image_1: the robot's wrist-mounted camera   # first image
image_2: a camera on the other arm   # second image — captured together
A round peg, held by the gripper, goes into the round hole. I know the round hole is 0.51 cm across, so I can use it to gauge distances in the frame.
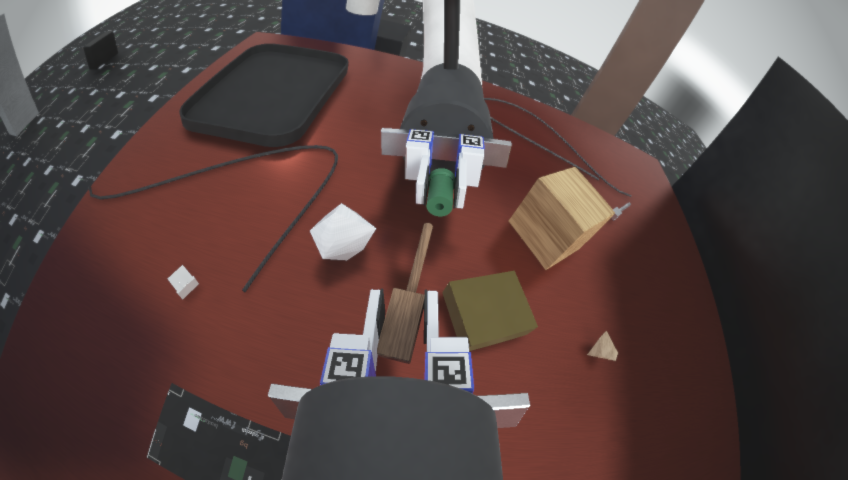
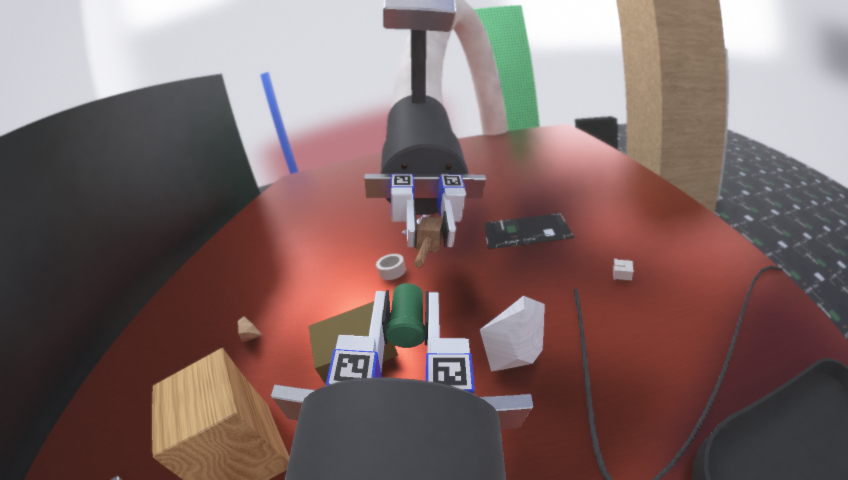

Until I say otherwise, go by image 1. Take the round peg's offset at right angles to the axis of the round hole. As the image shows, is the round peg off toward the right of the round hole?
No
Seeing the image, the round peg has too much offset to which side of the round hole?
The left
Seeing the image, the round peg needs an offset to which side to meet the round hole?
The right
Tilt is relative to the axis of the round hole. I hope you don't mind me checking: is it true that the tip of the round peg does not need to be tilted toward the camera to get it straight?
Yes
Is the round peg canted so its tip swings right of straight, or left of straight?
Right
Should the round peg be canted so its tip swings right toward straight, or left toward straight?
Left
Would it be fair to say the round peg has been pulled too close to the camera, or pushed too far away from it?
pulled
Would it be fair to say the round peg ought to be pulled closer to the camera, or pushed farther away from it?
pushed
